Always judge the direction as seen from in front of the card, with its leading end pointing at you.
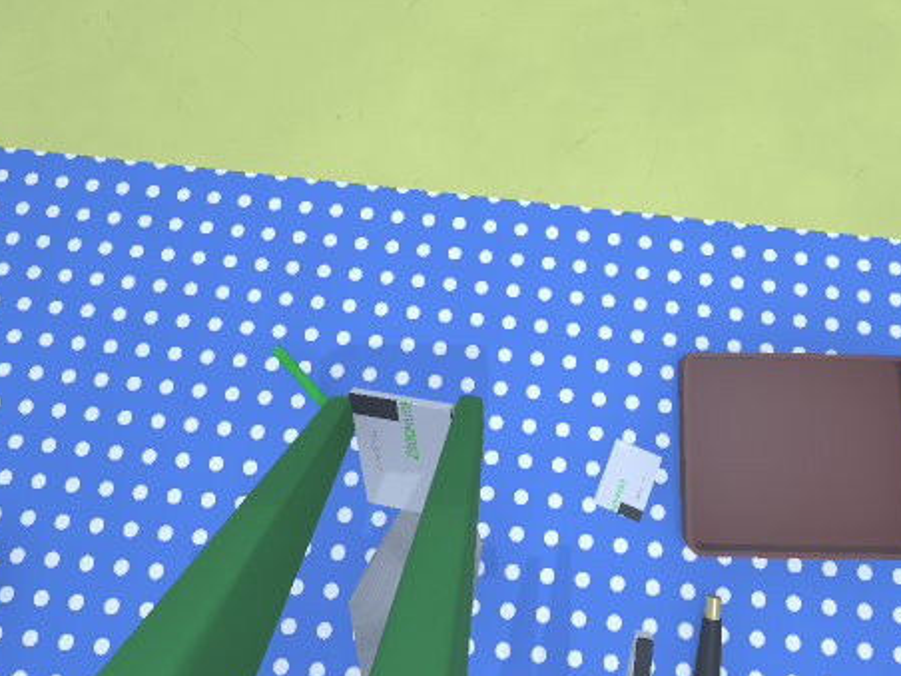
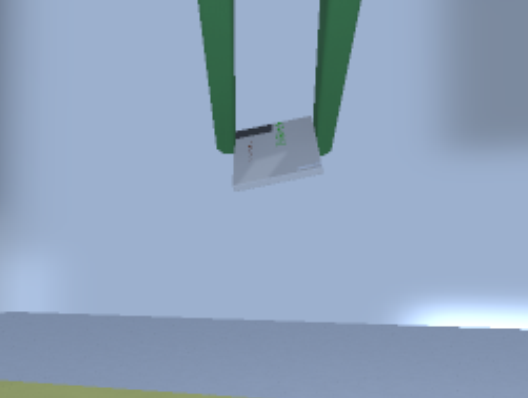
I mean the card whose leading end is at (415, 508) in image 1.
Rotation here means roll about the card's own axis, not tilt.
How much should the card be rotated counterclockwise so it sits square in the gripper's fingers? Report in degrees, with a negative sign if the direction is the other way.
-14
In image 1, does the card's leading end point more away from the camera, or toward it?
away
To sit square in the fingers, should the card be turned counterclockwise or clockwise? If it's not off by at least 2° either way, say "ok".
clockwise
